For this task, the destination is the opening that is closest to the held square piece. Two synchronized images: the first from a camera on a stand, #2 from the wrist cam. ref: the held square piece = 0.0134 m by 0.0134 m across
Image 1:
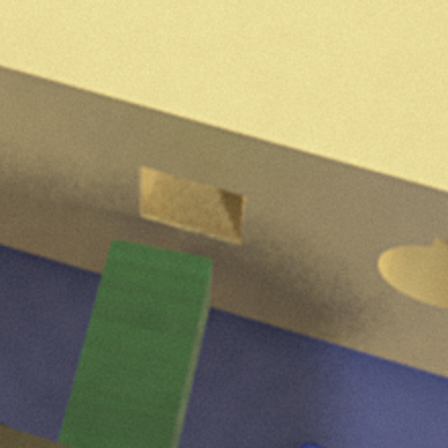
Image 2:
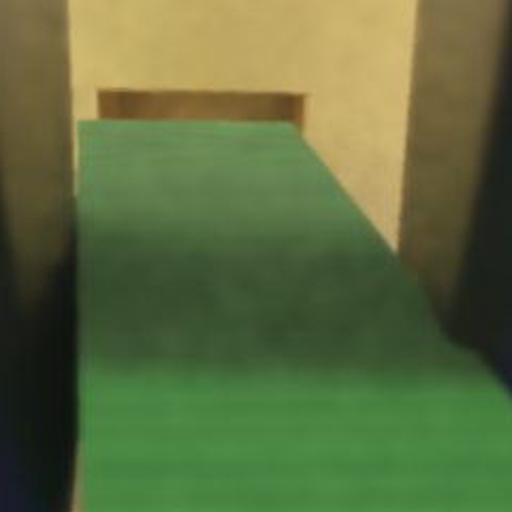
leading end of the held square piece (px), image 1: [162, 267]
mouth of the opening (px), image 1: [191, 206]
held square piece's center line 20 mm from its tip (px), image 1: [128, 410]
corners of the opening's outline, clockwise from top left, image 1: [141, 167], [243, 196], [238, 243], [142, 215]
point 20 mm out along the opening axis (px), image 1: [144, 338]
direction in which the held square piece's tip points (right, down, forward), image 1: [0.21, -0.81, 0.55]
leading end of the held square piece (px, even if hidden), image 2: [183, 224]
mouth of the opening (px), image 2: [199, 197]
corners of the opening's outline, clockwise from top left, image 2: [96, 91], [304, 96], [298, 299], [98, 294]
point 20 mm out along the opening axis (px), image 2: [190, 260]
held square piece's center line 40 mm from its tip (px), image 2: [239, 417]
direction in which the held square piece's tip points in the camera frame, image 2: [-0.11, -0.33, 0.94]
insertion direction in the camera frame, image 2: [-0.02, -0.33, 0.94]
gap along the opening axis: 10 mm
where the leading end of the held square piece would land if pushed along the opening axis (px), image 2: [187, 196]
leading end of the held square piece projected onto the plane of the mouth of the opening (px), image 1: [185, 204]
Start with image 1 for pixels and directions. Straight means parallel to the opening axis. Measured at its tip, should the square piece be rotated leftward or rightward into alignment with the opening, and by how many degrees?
Rightward, 5°
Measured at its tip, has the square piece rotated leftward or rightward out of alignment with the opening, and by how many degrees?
Leftward, 5°
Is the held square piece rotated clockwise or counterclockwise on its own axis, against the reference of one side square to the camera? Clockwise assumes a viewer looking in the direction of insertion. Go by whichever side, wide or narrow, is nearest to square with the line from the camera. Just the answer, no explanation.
counterclockwise
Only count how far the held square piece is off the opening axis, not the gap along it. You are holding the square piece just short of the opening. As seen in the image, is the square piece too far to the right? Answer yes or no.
No
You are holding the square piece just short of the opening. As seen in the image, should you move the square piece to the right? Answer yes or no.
Yes
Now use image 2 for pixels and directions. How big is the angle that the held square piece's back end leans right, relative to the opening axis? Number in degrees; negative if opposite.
5
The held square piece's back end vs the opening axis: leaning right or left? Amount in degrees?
right, 5°
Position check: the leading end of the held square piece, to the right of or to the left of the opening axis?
left
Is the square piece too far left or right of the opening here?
left
